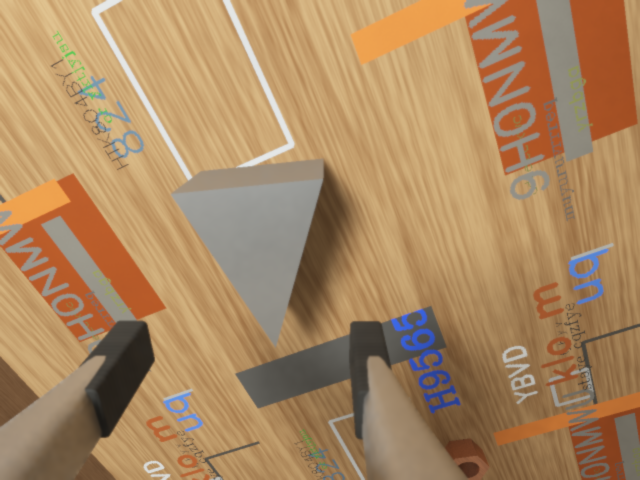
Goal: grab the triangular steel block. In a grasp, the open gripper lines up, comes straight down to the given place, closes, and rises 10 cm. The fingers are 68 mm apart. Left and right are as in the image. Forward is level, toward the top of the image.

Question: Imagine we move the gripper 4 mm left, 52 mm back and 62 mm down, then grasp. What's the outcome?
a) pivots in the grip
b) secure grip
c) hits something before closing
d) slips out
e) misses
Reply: e
